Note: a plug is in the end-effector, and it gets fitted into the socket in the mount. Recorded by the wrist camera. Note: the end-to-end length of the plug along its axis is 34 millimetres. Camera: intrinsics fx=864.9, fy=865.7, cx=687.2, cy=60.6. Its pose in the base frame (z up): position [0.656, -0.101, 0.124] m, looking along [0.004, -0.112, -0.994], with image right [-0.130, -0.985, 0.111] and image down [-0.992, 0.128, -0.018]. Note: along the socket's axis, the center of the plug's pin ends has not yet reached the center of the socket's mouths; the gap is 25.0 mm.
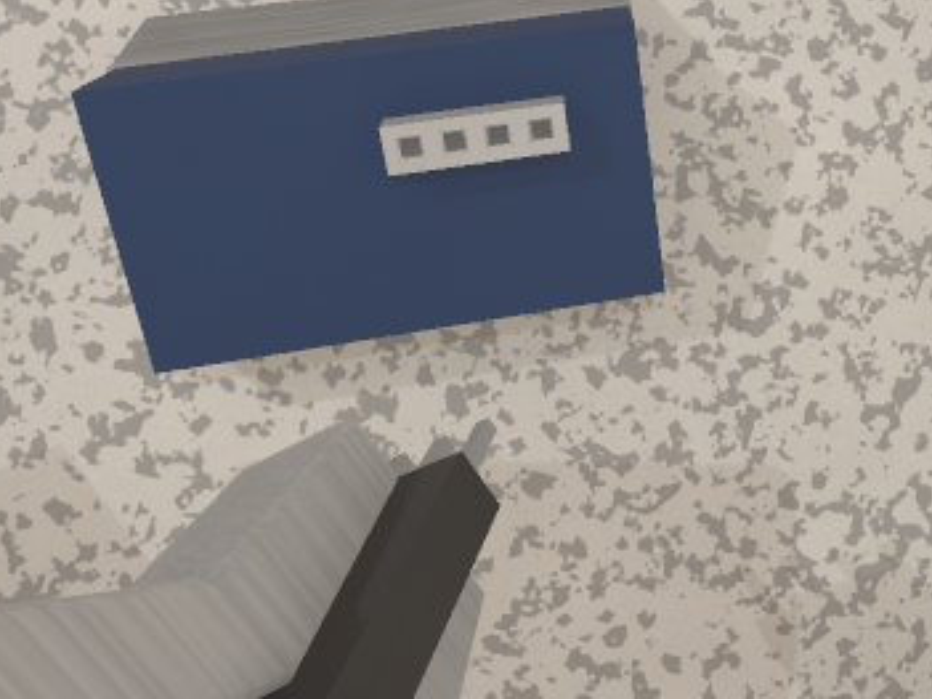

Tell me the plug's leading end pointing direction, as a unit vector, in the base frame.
[0.28, -0.29, -0.92]

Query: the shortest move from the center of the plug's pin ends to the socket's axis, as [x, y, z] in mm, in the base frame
[21.4, -6.2, 6.0]

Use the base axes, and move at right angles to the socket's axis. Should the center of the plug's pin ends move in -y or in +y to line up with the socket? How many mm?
-y, 6.2 mm

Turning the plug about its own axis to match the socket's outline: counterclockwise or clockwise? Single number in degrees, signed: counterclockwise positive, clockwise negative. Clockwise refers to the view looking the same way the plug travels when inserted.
-25

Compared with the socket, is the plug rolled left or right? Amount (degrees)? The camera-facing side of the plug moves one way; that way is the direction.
Left, 25°

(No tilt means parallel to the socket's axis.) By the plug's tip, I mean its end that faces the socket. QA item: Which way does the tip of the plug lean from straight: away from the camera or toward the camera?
The tip leans 7° toward the camera.

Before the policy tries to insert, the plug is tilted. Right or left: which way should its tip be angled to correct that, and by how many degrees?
Left, 15 degrees

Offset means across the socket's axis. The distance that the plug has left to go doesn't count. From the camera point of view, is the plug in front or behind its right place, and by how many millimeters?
Behind, 23.0 mm
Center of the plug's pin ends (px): (423, 452)
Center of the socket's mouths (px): (476, 139)
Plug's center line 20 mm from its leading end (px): (306, 646)
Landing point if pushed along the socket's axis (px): (454, 314)
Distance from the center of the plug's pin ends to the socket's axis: 23.1 mm
